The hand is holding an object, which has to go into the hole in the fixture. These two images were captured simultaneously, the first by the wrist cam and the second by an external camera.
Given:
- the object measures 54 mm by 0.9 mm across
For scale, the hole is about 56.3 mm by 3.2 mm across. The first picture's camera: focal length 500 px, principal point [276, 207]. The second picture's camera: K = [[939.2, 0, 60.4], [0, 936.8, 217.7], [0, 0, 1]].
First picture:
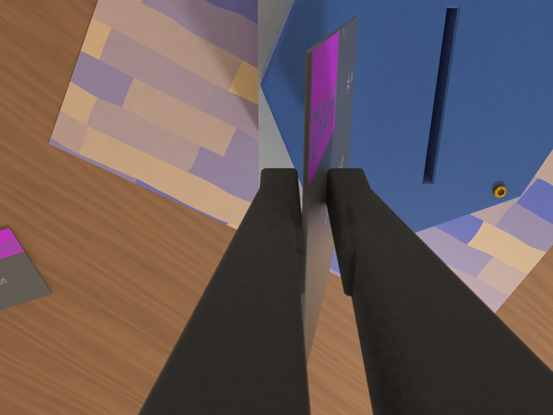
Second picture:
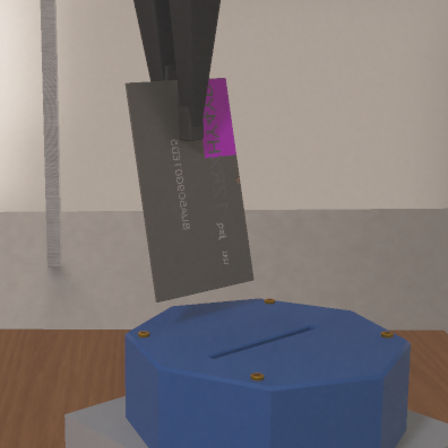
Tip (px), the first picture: [350, 111]
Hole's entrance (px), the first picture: [439, 101]
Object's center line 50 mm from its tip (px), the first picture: [331, 164]
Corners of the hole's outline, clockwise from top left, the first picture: [447, 8], [458, 8], [432, 182], [423, 182]
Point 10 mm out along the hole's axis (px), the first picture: [449, 108]
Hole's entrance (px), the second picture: [264, 341]
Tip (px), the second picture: [206, 291]
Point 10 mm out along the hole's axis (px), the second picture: [264, 316]
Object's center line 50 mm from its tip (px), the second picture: [189, 168]
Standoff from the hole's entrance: 13.3 mm
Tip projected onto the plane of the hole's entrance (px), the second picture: [206, 322]
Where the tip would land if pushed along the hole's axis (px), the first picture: [345, 102]
